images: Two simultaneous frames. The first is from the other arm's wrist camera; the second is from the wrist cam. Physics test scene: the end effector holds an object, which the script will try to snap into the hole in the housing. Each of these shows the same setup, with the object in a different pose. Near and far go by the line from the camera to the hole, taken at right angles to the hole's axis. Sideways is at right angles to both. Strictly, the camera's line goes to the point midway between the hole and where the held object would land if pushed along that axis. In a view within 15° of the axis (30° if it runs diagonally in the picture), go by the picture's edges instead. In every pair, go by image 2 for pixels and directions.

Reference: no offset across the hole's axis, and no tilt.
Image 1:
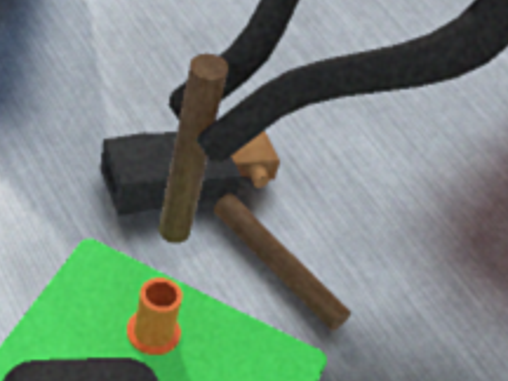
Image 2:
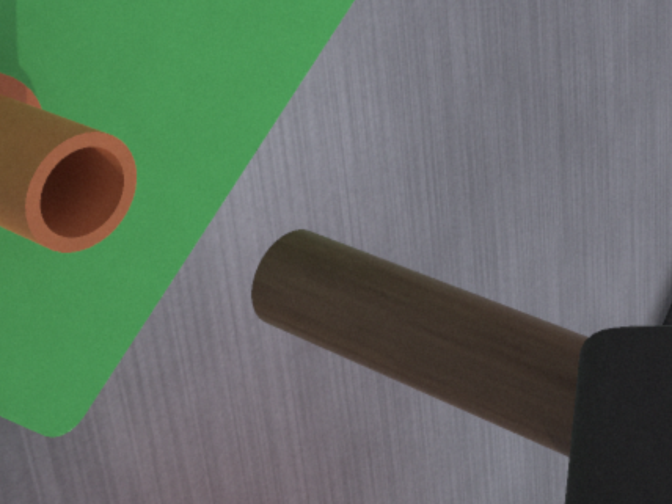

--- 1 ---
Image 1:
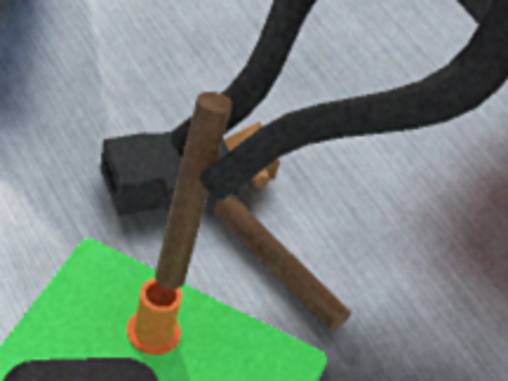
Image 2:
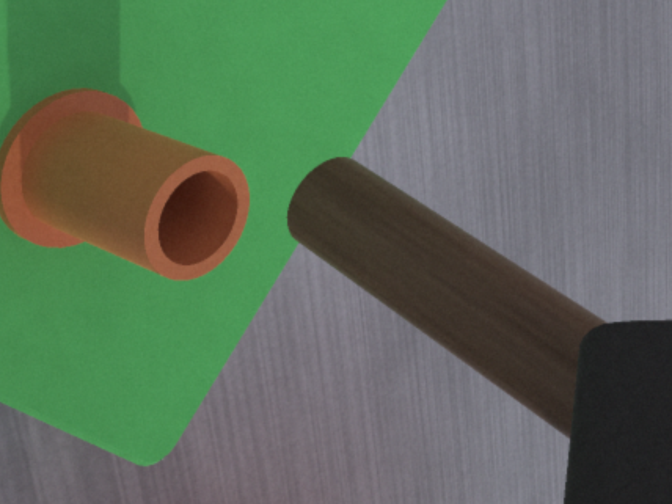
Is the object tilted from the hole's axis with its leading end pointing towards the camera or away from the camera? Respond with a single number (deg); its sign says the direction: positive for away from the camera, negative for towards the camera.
0.4
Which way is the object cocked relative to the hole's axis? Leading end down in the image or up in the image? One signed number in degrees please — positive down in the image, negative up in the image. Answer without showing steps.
-10.8
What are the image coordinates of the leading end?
(327, 200)

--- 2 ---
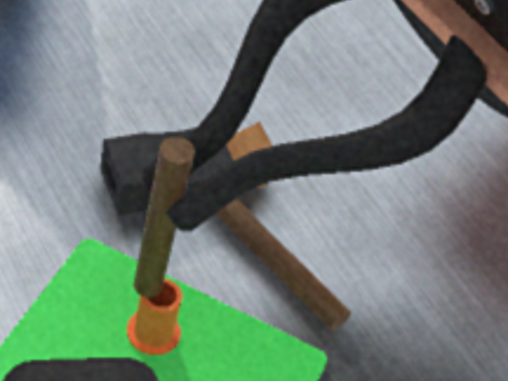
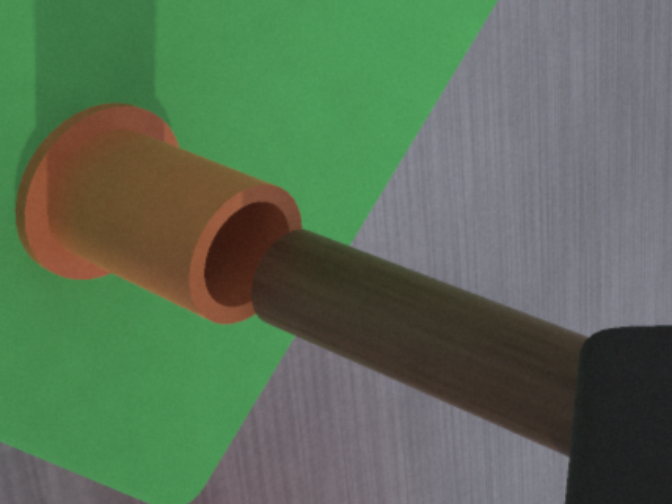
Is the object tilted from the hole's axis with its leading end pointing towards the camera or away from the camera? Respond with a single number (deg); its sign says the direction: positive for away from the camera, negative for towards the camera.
1.1
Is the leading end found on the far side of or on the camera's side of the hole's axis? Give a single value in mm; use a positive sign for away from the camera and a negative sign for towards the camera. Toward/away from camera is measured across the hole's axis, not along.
4.2
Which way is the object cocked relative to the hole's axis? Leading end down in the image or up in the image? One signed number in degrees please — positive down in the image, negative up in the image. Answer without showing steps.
1.0
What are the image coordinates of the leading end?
(289, 277)

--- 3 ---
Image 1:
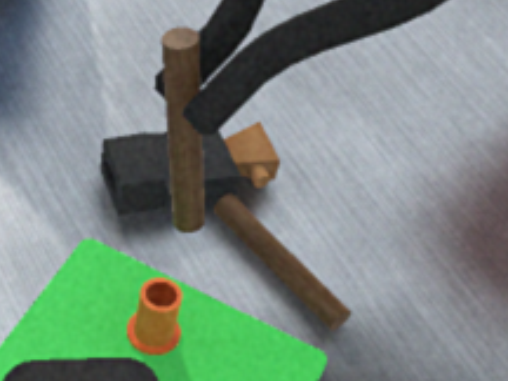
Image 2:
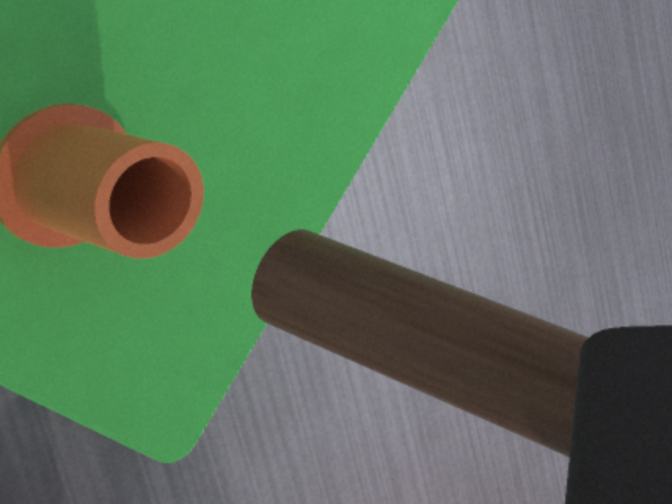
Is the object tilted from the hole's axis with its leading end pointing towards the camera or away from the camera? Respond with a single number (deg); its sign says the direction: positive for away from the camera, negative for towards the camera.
-11.4
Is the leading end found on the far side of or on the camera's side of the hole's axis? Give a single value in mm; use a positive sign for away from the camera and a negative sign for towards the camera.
-2.8
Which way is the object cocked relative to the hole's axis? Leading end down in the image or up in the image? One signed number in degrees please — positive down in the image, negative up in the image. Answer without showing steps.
-3.5
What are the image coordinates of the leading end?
(289, 277)
